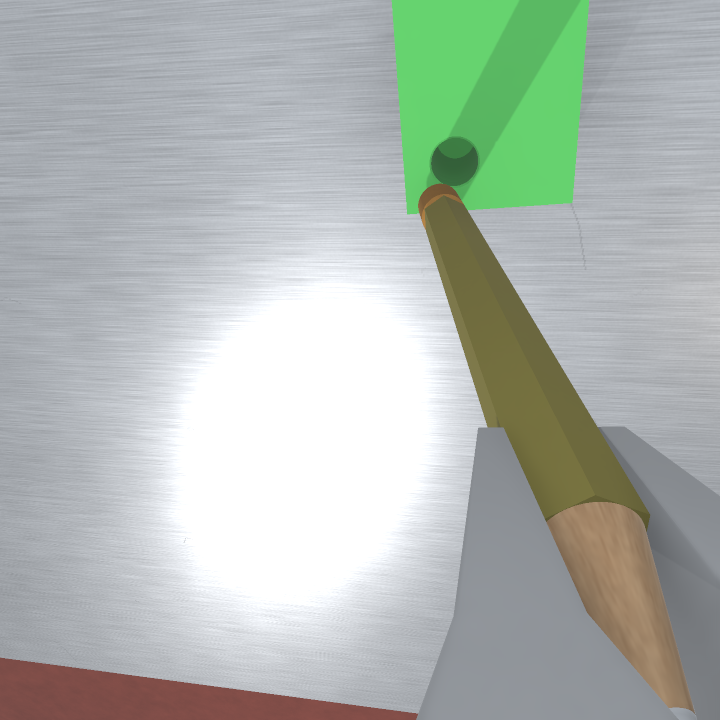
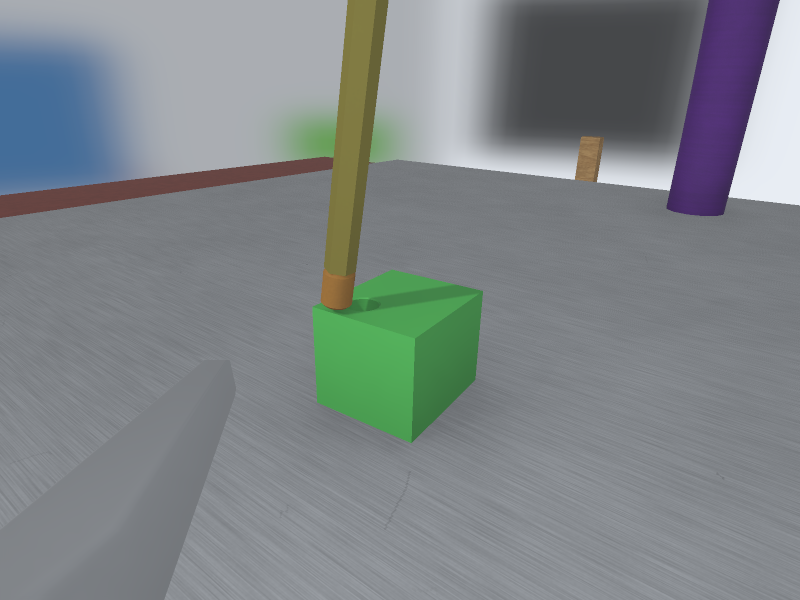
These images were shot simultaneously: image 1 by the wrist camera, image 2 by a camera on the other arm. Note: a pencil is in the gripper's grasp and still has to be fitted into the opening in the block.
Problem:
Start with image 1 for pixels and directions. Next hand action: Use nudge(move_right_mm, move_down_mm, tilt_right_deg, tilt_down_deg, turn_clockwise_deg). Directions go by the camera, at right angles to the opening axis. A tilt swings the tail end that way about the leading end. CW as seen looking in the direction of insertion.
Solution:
nudge(3.0, -9.3, -8, 2, 0)
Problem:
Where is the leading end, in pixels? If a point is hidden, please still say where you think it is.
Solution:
(438, 203)
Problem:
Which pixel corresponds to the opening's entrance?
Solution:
(454, 162)
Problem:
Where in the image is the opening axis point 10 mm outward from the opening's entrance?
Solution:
(453, 172)
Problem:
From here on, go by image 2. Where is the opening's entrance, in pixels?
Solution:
(363, 304)
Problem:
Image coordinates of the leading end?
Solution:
(336, 304)
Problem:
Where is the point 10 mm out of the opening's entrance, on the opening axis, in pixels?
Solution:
(362, 275)
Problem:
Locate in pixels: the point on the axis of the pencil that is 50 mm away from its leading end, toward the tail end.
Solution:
(352, 145)
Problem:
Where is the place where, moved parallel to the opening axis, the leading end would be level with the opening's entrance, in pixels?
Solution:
(336, 309)
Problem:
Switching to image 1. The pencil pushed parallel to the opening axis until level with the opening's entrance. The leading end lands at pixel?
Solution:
(438, 201)
